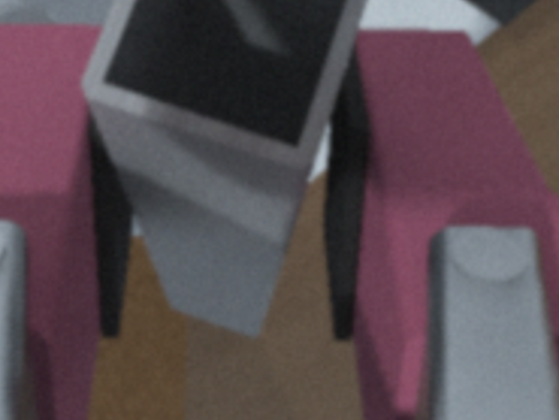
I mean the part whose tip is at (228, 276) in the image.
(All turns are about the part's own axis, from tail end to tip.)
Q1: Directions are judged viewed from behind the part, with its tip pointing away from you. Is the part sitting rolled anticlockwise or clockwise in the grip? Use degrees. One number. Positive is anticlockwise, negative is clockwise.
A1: -18

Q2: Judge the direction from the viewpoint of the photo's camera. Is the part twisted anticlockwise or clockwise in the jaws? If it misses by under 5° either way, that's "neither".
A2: clockwise
